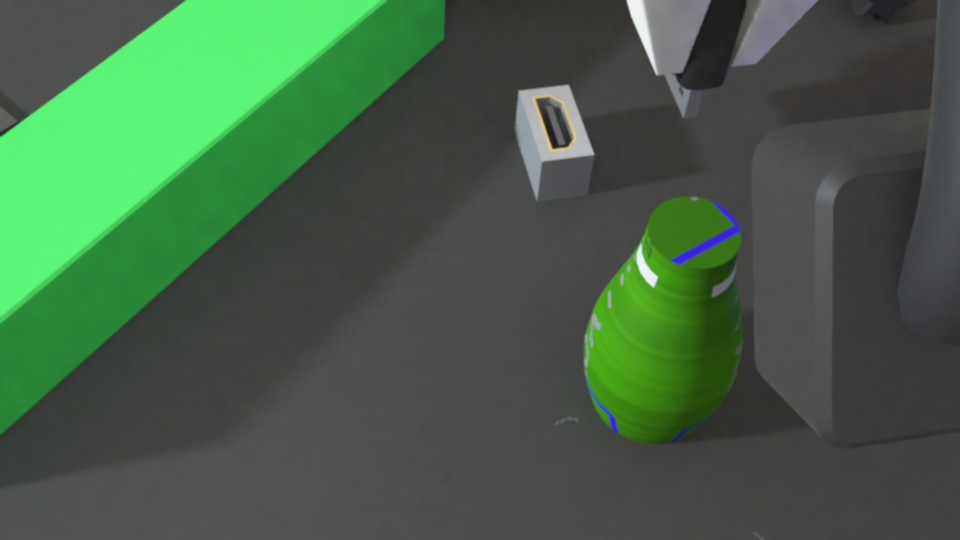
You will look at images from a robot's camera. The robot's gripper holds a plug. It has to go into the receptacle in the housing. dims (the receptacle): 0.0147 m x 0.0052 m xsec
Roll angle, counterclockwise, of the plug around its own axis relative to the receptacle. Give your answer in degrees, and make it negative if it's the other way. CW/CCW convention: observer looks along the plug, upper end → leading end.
0
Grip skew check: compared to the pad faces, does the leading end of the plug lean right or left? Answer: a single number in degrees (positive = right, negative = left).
-1
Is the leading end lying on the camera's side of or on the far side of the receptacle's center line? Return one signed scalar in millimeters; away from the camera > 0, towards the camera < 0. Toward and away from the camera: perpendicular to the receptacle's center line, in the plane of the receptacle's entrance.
14
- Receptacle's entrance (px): [555, 122]
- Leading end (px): [683, 94]
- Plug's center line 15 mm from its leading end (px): [697, 40]
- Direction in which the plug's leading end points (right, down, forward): [-0.07, 0.62, 0.78]
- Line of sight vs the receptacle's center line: 45°
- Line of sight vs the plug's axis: 48°
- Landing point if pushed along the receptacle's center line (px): [682, 95]
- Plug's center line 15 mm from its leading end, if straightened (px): [695, 40]
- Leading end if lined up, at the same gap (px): [555, 121]
